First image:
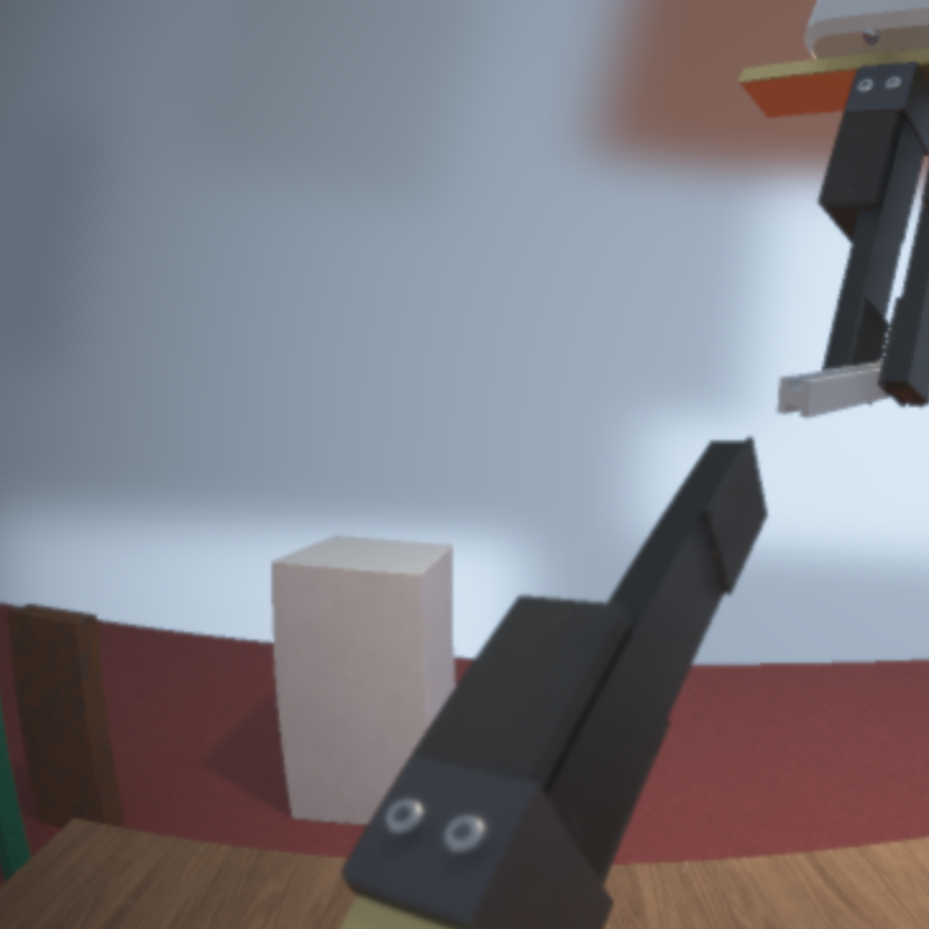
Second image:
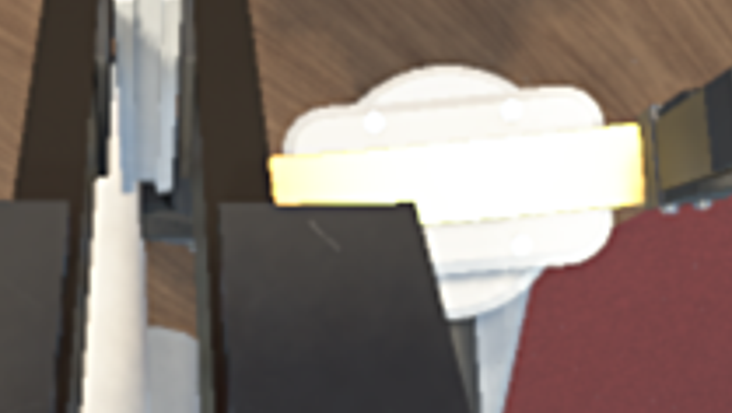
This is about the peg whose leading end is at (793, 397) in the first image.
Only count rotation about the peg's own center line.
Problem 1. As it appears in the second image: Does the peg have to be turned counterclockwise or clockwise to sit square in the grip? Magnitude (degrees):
clockwise, 4°
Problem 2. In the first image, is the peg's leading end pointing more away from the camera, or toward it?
toward
